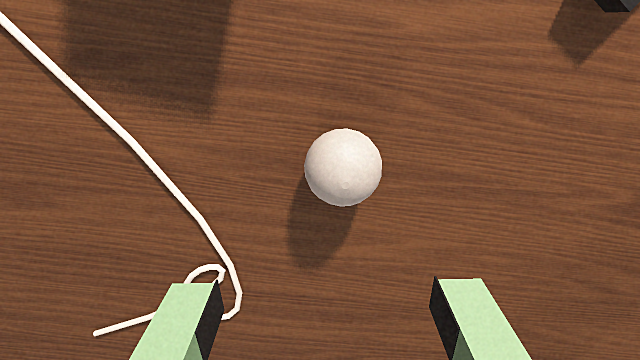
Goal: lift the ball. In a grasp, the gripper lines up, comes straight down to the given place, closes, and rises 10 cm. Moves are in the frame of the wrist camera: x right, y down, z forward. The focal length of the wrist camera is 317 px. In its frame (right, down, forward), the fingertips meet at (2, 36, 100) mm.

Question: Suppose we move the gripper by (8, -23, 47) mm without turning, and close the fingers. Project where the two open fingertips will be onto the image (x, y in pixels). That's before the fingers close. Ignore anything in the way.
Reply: (269, 207) and (411, 205)

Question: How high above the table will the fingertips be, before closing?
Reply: 34 mm

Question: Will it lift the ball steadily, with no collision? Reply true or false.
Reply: false

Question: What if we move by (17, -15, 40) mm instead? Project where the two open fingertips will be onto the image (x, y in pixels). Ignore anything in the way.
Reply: (288, 228) and (438, 226)

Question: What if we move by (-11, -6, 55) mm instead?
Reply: (233, 242) and (369, 240)
